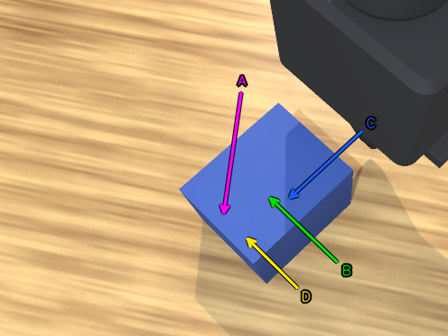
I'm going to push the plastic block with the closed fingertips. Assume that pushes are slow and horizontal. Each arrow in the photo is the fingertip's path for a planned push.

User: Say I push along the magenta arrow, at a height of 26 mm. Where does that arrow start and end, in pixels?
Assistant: From [241, 93] to [223, 212]

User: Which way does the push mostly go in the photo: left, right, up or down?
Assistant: down

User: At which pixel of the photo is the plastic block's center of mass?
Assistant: [272, 197]

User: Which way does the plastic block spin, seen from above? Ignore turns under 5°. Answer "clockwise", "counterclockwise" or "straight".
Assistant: counterclockwise
